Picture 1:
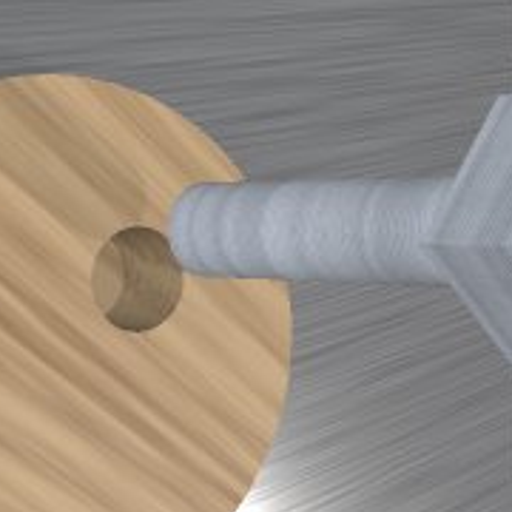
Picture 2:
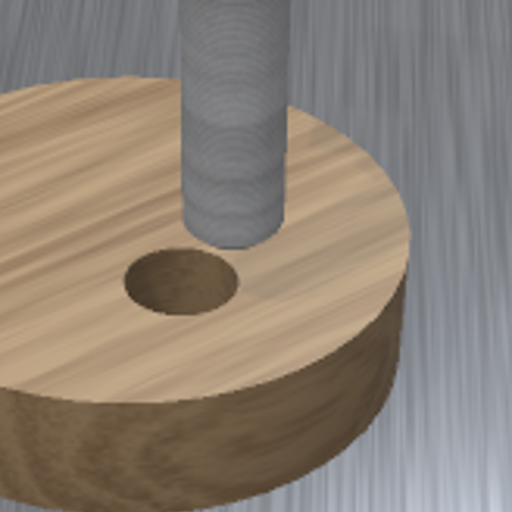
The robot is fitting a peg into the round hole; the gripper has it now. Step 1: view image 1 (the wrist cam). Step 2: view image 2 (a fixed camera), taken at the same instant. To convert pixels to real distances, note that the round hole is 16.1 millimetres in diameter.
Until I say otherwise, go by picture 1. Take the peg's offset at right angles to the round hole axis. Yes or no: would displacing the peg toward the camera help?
Yes
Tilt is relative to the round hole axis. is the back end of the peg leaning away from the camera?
yes
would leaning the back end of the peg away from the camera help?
no
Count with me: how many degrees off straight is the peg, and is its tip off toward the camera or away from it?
5 degrees, toward the camera.
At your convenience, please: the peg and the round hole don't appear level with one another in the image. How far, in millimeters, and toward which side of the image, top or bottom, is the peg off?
Toward the top, 8 mm
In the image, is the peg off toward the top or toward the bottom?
Top
